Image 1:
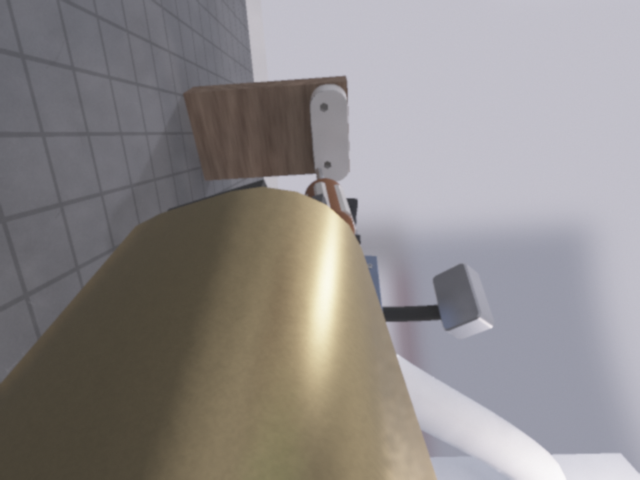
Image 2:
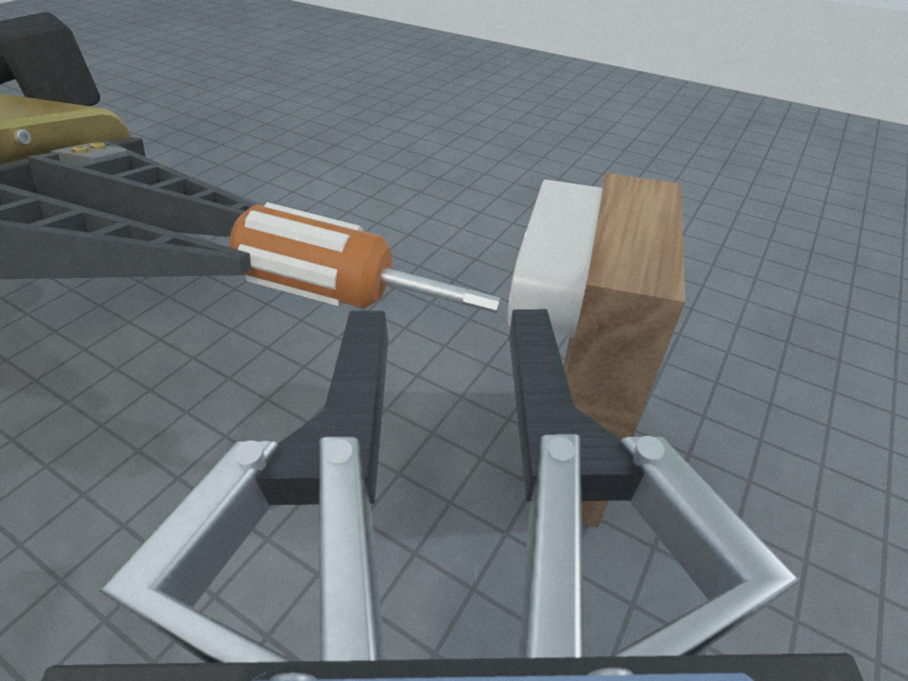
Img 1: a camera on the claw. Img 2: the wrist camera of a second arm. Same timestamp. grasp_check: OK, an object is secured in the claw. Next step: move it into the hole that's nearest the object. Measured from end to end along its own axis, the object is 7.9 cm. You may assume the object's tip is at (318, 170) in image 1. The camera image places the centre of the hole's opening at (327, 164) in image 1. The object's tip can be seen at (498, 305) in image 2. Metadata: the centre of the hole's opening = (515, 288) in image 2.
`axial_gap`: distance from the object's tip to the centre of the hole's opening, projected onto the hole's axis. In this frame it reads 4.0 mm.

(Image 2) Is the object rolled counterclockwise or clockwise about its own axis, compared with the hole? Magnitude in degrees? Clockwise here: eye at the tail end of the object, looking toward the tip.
Hard to tell from this view: probably between 6 deg clockwise and 23 deg counterclockwise. I'd look again from closer, or from another side.
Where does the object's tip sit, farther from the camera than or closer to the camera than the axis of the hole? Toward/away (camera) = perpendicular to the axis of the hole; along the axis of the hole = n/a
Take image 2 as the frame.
farther
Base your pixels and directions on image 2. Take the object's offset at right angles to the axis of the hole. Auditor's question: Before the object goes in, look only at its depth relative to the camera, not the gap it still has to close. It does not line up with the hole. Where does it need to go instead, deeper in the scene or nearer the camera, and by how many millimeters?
Nearer the camera, 2.2 mm
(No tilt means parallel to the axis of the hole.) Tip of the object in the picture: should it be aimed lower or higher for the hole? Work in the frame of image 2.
higher
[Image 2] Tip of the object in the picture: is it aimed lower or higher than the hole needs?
lower
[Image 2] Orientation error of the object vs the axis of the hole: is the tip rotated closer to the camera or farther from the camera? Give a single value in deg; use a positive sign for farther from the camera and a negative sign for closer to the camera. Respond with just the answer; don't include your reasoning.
4
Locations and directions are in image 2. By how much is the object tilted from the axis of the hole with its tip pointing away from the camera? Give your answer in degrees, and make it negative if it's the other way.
4
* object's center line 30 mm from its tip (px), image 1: (322, 190)
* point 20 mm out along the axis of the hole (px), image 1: (327, 177)
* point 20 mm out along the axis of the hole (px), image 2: (446, 275)
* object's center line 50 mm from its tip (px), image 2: (334, 262)
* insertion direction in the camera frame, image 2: [0.96, 0.20, -0.18]
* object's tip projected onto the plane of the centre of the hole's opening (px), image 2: (512, 308)
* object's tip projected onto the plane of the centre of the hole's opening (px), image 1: (318, 168)
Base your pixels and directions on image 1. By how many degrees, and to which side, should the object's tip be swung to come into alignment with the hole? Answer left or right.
6 degrees, right
